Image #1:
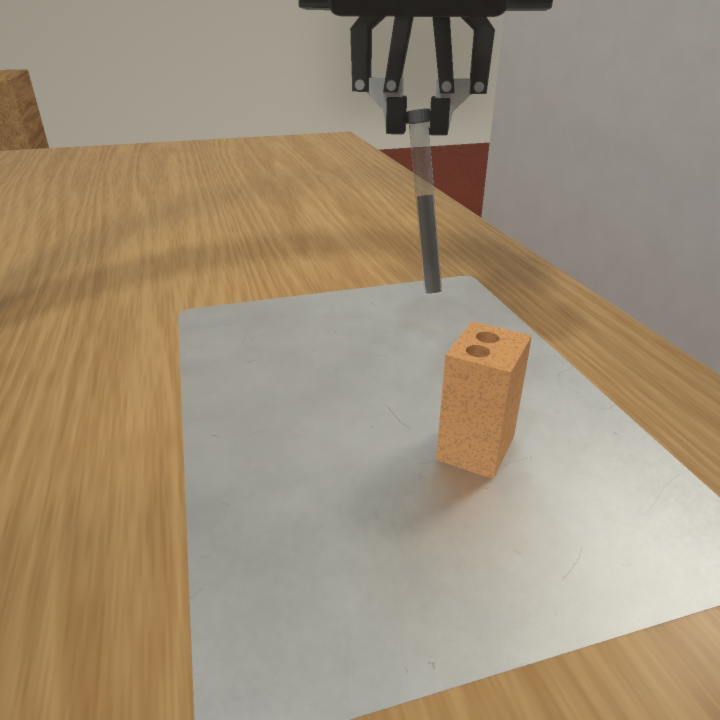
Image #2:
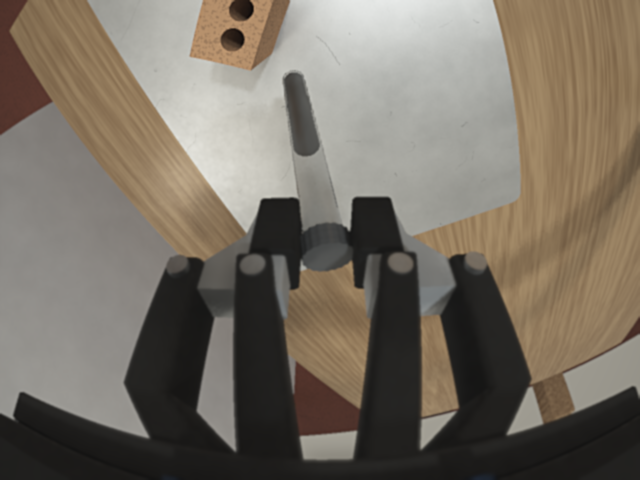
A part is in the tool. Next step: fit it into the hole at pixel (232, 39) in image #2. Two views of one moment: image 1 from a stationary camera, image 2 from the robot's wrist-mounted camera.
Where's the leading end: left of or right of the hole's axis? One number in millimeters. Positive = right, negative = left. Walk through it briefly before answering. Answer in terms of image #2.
Leading end at (293, 79), hole at (232, 39)
Gap along the axis ≈ 15.3 mm
Pushed straight in, it lands at (296, 73)
Its miss has a component of 61.8 px right
Scale that way ≈ 2.06 px/mm
Offset = 61.8 / 2.06 = 30.0 mm
=> 30.0
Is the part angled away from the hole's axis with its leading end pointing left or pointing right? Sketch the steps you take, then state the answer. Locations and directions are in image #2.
Leading end at (293, 79)
50 mm back along its center line: (306, 145)
If it were straight, that would be at (278, 113)
The difference has a component of 26.0 px right
At about 3.3 px/mm, that's 26.0 / 3.3 = 7.9 mm
Its tail end leans asin(7.9 / 50) = 9° that way, so its leading end points left
=> Left
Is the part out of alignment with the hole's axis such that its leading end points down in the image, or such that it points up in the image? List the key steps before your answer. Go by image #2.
Leading end at (293, 79)
50 mm back along its center line: (306, 145)
If it were straight, that would be at (278, 113)
The difference has a component of 35.0 px down in the image
At about 3.04 px/mm, that's 35.0 / 3.04 = 11.5 mm
Its tail end leans asin(11.5 / 50) = 13° that way, so its leading end points up in the image
=> Up
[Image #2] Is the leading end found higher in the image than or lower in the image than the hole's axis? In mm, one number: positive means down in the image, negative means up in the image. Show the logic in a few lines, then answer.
Leading end at (293, 79), hole at (232, 39)
Gap along the axis ≈ 15.3 mm
Pushed straight in, it lands at (296, 73)
Its miss has a component of 37.8 px down in the image
Scale that way ≈ 1.96 px/mm
Offset = 37.8 / 1.96 = 19.3 mm
=> 19.3
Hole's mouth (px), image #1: (487, 337)
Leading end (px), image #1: (433, 291)
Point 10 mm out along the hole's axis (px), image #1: (489, 320)
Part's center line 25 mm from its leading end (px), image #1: (429, 245)
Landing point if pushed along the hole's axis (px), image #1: (431, 316)
